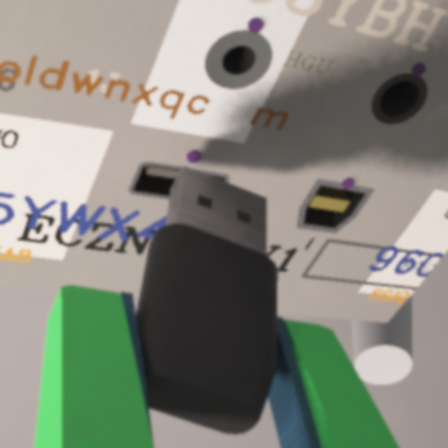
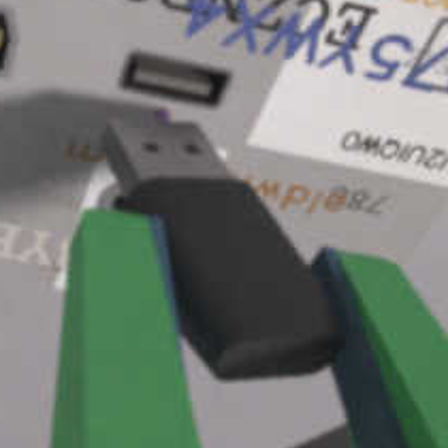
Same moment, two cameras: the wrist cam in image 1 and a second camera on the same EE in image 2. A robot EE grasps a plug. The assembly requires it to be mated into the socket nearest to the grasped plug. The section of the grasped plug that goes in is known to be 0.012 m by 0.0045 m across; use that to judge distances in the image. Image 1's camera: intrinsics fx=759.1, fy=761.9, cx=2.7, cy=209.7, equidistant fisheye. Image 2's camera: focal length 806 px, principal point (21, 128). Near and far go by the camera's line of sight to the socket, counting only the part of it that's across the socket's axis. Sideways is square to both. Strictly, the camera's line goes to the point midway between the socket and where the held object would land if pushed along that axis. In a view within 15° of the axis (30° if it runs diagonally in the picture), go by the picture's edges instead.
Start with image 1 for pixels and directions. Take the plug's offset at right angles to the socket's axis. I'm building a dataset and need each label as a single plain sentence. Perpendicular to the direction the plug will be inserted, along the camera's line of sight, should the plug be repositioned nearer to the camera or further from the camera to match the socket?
It should be repositioned further from the camera.

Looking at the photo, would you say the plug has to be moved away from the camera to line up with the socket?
Yes

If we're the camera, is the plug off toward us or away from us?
toward us

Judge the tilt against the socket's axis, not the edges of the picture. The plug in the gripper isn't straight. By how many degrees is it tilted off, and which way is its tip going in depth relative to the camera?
10°, tip away from the camera

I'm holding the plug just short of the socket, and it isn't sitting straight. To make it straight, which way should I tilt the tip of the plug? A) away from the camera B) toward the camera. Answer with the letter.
B

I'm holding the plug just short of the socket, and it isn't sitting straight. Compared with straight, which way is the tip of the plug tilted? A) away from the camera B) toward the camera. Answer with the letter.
A

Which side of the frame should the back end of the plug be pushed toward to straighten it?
Right

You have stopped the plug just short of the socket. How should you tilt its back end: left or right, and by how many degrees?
Right, 14°

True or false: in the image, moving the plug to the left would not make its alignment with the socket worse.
True

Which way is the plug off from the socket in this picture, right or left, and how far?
Right, 4.7 mm

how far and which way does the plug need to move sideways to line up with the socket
4.7 mm left
